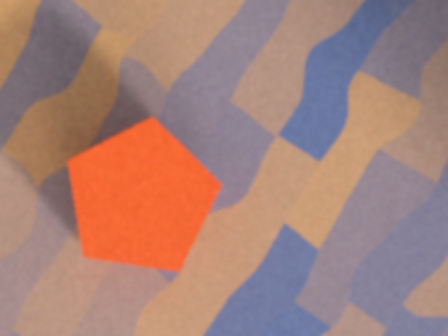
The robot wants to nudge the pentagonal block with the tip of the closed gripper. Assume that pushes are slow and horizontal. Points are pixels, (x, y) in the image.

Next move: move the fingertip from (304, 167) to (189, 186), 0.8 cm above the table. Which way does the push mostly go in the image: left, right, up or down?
left

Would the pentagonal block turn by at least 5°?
No.
